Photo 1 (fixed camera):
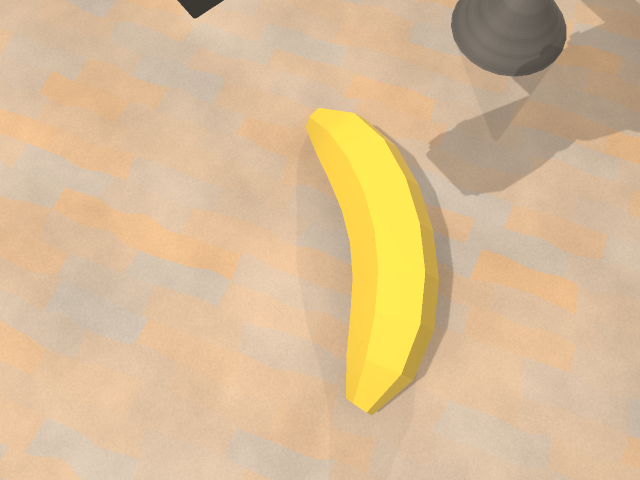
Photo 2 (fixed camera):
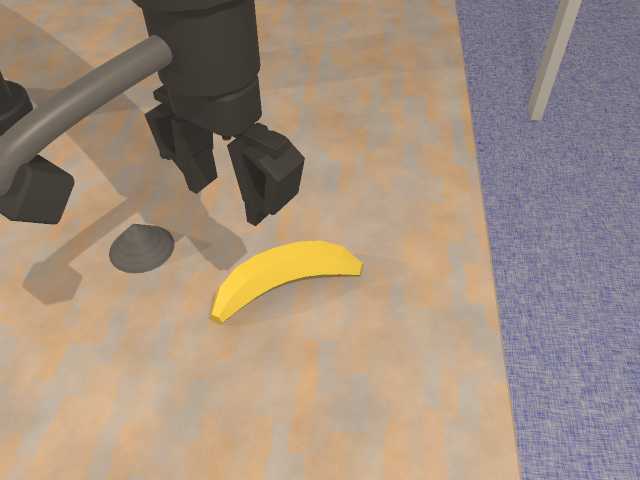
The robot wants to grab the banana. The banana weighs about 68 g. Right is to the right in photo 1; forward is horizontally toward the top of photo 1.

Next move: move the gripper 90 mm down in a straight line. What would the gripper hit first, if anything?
Nothing
